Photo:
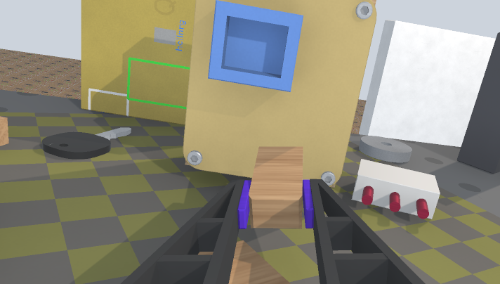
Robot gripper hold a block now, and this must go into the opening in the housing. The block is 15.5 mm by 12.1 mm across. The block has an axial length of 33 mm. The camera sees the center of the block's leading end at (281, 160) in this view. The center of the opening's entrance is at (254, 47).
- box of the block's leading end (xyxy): [262, 147, 300, 172]
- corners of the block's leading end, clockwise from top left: (262, 147), (300, 147), (300, 172), (263, 172)
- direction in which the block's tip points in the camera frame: [0.04, -0.49, 0.87]
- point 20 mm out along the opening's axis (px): (249, 53)
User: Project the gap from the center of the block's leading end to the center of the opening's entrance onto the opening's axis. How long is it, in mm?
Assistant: Hard to tell when looking along the axis: about 0 to 8 mm. A look from the side would settle it.
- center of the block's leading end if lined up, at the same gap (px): (253, 48)
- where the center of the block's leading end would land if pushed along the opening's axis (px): (281, 156)
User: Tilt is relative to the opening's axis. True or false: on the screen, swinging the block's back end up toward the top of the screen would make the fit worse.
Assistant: False
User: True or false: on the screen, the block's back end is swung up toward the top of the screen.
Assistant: False
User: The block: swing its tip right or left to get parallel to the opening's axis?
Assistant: left
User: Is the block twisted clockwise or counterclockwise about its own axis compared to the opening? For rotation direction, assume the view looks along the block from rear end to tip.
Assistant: counterclockwise
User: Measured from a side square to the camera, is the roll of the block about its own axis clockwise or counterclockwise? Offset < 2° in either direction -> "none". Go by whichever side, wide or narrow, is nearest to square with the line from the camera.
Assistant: counterclockwise
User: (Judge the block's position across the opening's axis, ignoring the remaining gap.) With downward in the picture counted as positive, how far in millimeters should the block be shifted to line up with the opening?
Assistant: -39 mm
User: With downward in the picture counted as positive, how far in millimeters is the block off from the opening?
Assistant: +39 mm
